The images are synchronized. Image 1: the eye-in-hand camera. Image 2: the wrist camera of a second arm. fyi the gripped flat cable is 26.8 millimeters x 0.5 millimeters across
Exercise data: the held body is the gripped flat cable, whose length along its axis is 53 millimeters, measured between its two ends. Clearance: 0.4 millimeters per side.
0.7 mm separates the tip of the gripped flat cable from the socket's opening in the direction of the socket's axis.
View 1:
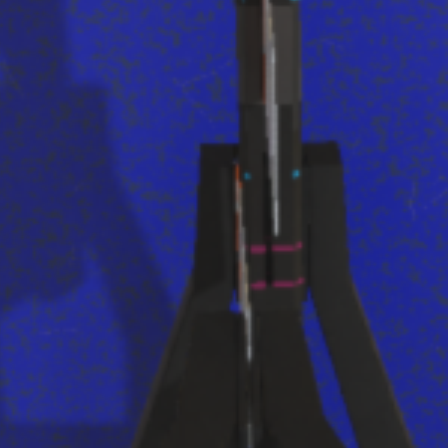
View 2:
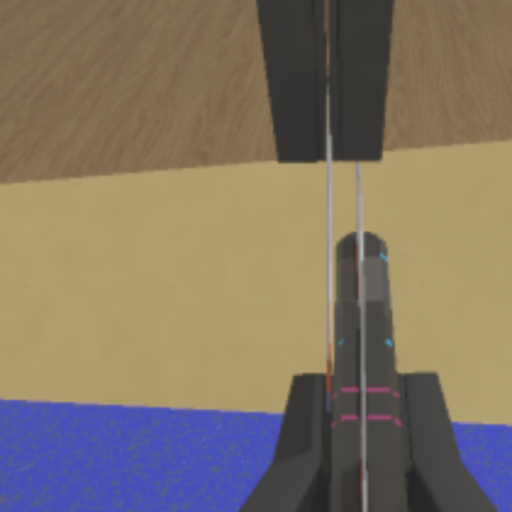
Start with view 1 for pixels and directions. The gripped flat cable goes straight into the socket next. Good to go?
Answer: Not yet. Swing the gripped flat cable's back end 2° further from the camera, pivoting on its tip. Shift the gripped flat cable 5.5 mm to the right. Then slide it straight in.
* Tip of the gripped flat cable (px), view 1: [238, 224]
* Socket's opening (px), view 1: [268, 221]
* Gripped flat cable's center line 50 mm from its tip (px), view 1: [249, 377]
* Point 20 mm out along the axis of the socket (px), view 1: [271, 278]
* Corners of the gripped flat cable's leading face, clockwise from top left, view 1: [235, 160], [237, 160], [241, 285], [238, 285]
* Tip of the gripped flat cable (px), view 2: [329, 367]
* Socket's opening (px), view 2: [361, 370]
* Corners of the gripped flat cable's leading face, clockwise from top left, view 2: [329, 330], [332, 330], [330, 409], [326, 409]
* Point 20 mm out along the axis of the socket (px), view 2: [359, 269]
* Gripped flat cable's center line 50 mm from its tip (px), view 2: [329, 91]
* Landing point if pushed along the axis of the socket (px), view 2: [329, 370]
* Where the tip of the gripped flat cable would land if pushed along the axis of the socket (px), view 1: [238, 222]
